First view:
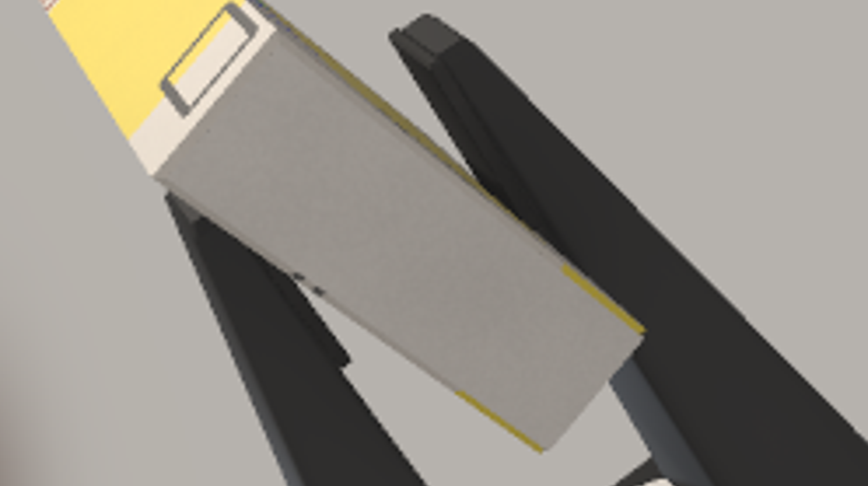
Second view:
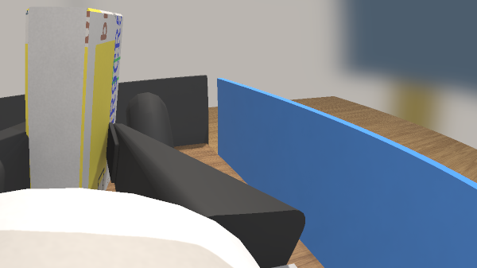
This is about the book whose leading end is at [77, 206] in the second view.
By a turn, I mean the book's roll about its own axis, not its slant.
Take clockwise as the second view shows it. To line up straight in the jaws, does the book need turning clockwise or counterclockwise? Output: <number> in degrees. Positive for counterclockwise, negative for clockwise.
+17
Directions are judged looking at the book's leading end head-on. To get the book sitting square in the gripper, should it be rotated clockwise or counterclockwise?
clockwise
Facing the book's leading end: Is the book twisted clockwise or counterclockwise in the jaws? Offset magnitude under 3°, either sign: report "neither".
counterclockwise
